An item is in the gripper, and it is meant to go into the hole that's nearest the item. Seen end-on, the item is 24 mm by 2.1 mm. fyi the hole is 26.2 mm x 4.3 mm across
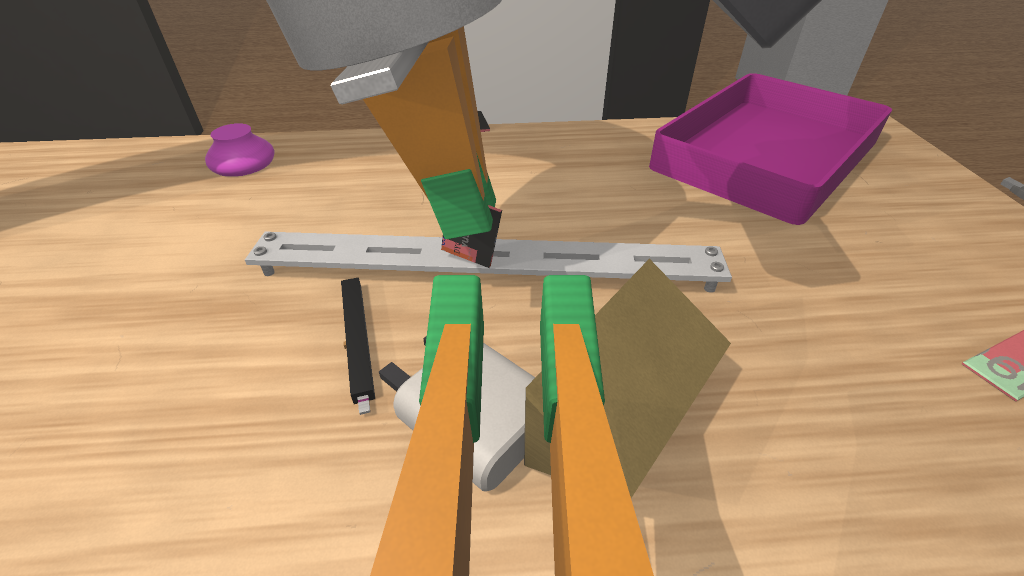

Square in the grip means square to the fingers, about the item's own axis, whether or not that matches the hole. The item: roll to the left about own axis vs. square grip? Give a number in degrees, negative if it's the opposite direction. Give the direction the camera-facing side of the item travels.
15
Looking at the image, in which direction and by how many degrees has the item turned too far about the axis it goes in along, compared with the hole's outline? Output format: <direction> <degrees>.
clockwise 16
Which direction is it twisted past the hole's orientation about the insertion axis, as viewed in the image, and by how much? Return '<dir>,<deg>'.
clockwise,16
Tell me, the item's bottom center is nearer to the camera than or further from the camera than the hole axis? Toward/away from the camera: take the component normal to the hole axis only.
nearer
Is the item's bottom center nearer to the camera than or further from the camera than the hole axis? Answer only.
nearer
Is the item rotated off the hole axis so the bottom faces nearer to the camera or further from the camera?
further
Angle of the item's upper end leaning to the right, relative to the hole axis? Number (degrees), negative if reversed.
10
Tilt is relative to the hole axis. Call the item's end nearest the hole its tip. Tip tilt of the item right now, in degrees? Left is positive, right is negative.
+10°
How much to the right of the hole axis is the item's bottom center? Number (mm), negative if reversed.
-7.5
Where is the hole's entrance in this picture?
(481, 253)
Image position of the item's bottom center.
(465, 258)
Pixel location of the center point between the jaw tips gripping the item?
(471, 218)
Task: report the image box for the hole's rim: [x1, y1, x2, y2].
[453, 249, 509, 257]
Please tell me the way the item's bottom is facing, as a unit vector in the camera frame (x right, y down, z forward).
[-0.18, 0.69, 0.70]
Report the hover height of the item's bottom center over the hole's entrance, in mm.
2.4 mm
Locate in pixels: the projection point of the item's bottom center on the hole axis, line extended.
(481, 249)
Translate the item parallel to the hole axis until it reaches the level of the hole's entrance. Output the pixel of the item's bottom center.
(466, 262)
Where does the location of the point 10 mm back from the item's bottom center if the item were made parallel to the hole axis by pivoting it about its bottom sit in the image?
(464, 240)
